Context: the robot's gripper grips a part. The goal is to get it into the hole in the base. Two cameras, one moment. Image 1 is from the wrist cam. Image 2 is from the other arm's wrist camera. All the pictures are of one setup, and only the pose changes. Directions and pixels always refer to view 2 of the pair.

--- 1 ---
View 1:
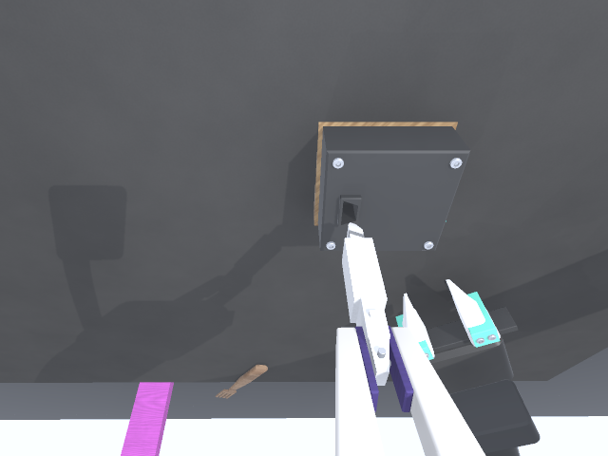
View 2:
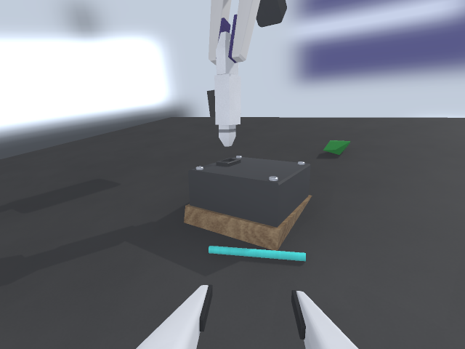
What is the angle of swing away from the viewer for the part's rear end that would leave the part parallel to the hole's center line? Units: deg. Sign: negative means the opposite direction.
0

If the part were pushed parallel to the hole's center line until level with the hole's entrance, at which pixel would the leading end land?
[228, 160]

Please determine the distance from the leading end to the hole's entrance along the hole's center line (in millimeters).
10.5

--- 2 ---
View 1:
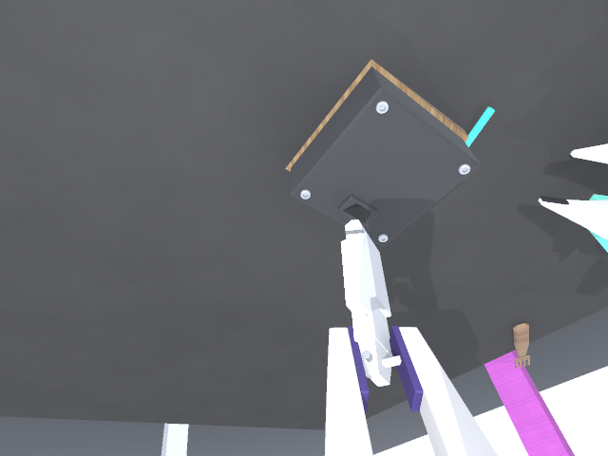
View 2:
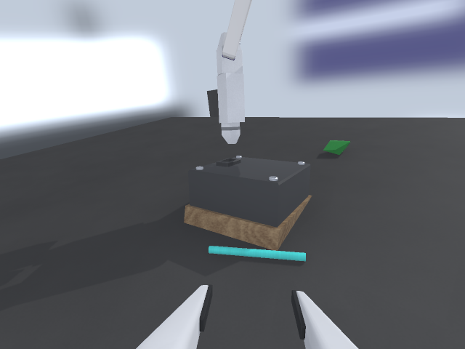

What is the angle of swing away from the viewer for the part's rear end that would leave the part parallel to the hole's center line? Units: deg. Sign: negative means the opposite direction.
-1

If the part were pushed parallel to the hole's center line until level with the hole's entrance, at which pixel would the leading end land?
[232, 159]

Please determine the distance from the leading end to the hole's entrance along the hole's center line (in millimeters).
11.7

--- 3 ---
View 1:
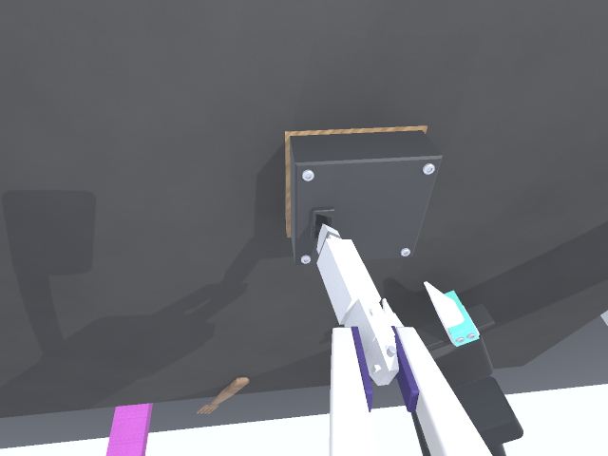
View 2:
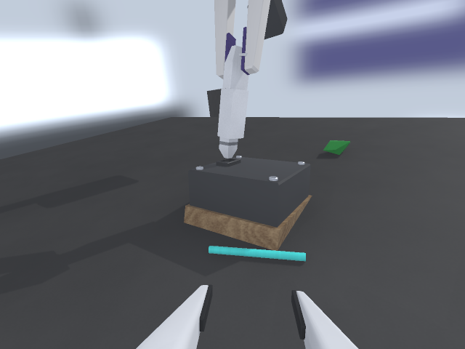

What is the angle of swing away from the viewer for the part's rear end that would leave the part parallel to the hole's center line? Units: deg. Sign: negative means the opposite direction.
4

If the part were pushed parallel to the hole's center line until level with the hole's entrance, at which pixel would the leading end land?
[228, 160]

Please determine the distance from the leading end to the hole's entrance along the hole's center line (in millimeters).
1.9

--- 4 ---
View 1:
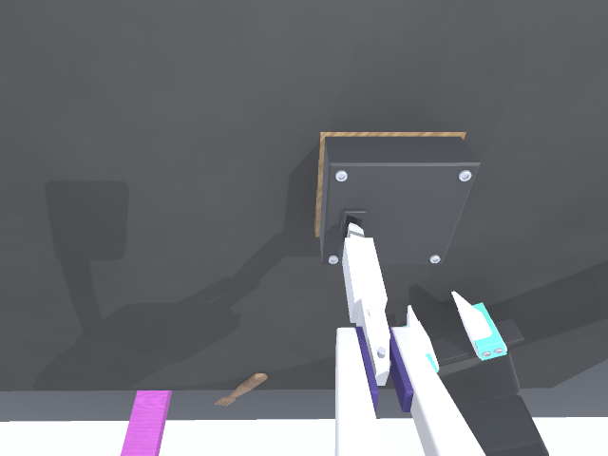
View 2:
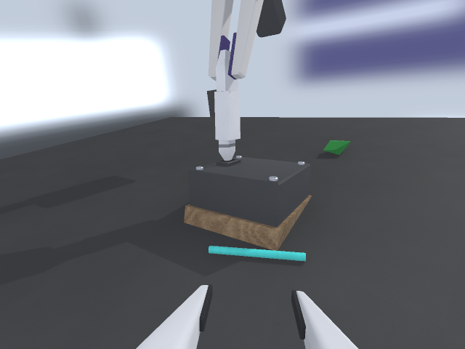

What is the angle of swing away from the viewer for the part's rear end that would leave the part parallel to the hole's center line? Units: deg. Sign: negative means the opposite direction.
0

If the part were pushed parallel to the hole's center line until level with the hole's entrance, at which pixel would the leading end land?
[228, 160]

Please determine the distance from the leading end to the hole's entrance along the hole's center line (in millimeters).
0.2

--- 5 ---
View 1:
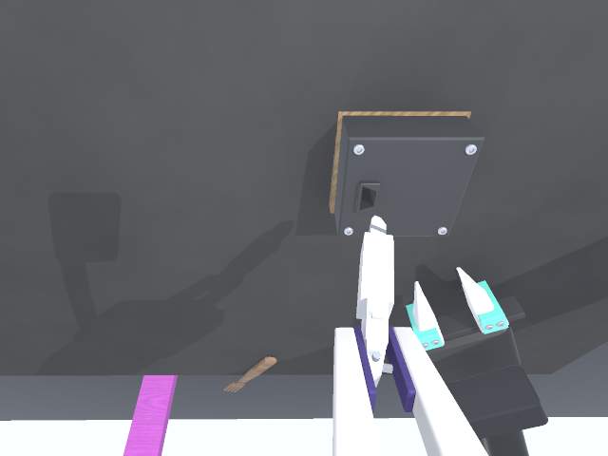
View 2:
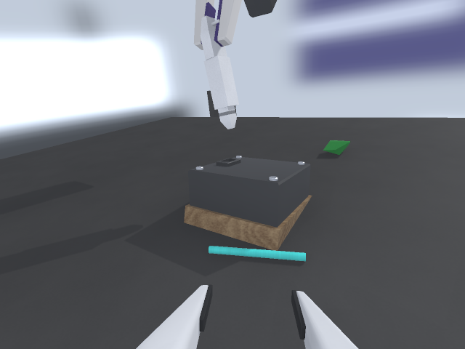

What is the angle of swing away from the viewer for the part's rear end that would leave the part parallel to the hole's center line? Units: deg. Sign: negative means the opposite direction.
-1

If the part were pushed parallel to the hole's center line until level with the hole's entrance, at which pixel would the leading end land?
[231, 159]

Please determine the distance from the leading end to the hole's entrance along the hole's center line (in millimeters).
22.7
